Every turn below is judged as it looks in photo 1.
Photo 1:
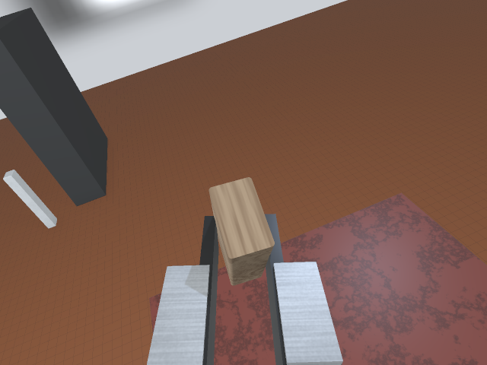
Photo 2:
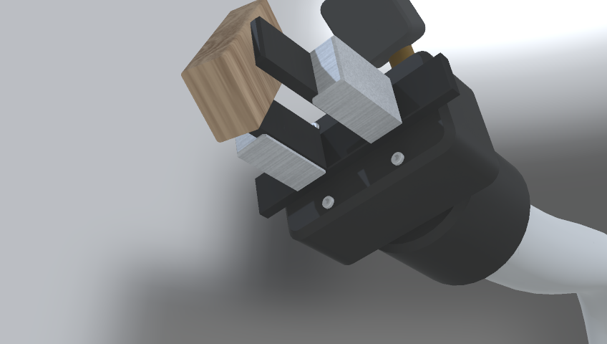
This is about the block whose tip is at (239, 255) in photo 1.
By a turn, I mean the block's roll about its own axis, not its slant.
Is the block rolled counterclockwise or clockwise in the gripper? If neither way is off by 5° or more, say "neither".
counterclockwise

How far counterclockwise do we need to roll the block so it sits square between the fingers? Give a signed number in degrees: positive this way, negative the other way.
-15
